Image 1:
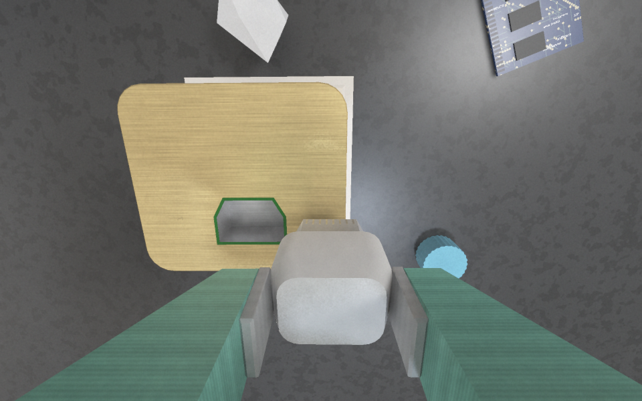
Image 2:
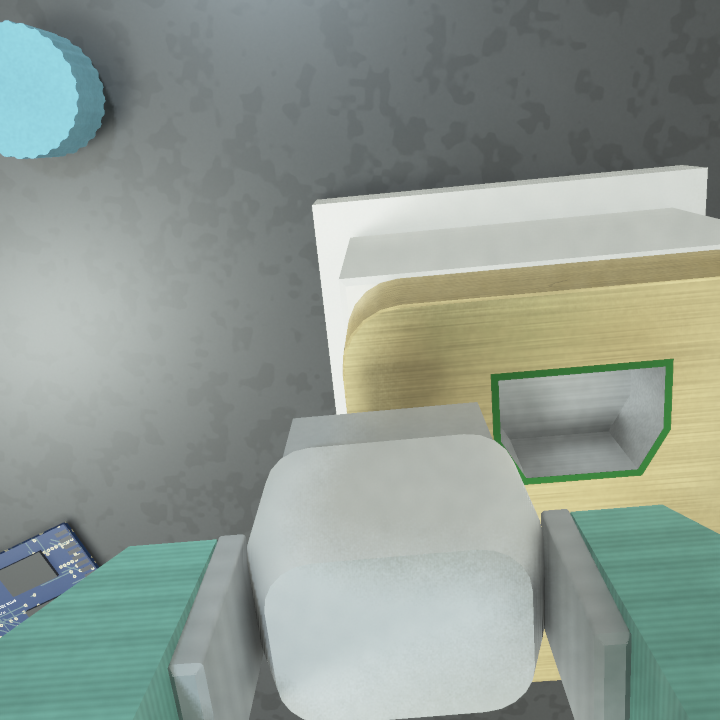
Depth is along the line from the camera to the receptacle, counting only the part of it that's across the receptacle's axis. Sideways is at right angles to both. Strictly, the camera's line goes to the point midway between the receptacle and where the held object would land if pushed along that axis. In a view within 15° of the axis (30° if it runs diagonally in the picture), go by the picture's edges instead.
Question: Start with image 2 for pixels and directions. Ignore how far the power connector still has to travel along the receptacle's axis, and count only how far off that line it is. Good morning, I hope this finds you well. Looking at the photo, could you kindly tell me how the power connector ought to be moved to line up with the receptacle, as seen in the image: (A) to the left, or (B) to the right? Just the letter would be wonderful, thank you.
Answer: B

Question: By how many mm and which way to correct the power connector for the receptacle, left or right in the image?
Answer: 24 mm right

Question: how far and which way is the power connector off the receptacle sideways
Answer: 24 mm left
